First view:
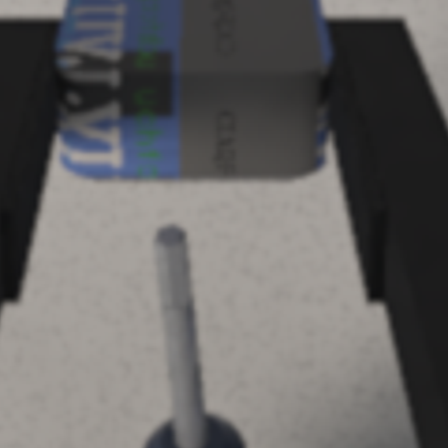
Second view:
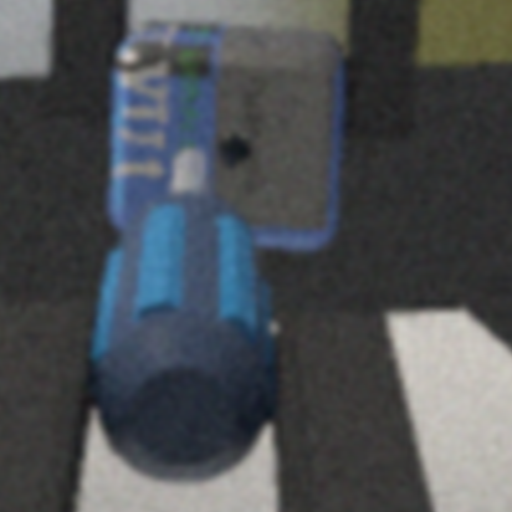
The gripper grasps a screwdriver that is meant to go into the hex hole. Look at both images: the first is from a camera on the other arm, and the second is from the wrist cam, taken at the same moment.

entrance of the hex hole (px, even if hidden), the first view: (204, 116)
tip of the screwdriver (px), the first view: (169, 234)
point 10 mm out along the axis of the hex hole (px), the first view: (204, 182)
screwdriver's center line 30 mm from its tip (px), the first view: (189, 417)
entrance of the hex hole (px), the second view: (234, 151)
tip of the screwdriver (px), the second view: (191, 163)
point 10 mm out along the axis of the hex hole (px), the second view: (229, 173)
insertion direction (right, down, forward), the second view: [0.08, -0.17, 0.98]
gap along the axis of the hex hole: 16 mm
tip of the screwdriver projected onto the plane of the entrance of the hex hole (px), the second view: (203, 130)
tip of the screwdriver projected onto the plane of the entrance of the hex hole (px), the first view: (168, 129)
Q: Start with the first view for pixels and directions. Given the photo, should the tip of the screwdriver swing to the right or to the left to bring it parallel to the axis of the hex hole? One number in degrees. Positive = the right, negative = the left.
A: 5
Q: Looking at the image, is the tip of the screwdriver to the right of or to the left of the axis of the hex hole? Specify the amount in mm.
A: left, 5 mm
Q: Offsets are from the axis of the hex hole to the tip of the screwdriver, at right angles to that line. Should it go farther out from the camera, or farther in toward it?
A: Farther out from the camera, 3 mm.
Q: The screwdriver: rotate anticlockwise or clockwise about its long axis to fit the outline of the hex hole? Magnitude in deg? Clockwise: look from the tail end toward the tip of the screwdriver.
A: Can't tell exactly from this view: probably between 28° clockwise and 10° anticlockwise. A closer look or another angle would help.
